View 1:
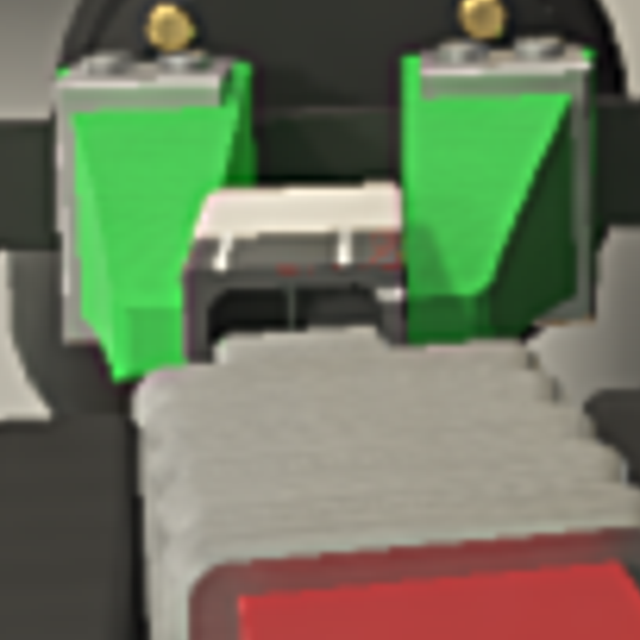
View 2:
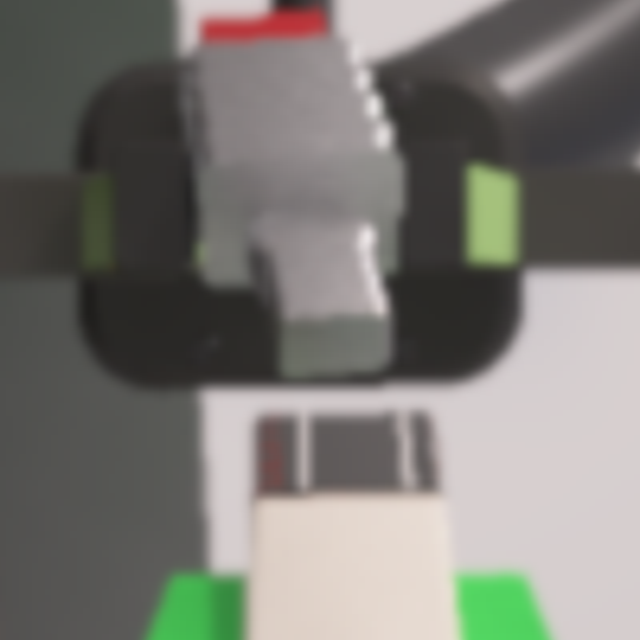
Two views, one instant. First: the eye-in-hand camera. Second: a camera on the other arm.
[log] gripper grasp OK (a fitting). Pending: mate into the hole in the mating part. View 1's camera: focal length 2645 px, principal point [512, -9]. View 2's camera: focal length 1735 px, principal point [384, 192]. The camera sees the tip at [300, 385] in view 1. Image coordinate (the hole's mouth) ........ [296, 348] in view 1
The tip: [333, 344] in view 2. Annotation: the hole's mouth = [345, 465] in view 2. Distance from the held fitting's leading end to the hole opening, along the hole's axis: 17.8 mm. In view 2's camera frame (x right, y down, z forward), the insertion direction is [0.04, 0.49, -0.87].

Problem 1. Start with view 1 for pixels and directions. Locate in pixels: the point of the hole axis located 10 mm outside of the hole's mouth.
[292, 380]
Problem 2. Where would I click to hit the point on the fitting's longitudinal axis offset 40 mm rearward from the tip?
[377, 568]
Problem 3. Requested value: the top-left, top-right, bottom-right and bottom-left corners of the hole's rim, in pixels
[206, 290], [381, 282], [385, 405], [211, 413]
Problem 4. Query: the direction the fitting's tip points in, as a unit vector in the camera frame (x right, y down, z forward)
[-0.18, -0.09, 0.98]
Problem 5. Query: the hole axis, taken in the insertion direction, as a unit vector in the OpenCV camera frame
[-0.05, -0.09, 0.99]
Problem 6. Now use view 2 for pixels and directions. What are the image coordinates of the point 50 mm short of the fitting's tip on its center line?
[279, 126]
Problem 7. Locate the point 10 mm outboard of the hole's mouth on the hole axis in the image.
[343, 402]
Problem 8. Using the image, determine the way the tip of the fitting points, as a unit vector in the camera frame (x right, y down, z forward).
[0.16, 0.48, -0.86]
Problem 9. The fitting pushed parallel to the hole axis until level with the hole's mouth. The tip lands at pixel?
[336, 453]
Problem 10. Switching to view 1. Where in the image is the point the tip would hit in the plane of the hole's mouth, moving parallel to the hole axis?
[306, 327]
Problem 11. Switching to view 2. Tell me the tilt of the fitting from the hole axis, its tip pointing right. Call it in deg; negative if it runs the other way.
7
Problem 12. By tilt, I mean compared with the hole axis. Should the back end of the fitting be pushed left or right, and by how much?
Right, 7°
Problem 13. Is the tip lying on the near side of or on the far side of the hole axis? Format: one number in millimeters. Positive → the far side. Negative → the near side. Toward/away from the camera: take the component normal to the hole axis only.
-1
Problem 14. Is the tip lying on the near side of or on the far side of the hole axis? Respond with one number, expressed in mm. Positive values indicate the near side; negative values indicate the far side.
1
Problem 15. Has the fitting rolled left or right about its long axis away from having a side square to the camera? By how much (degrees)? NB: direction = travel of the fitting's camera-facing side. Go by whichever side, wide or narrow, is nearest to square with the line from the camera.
Right, 11°
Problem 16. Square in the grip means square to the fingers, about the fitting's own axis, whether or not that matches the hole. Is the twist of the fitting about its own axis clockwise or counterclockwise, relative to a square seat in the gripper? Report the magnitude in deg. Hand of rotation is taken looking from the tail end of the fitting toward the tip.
0°
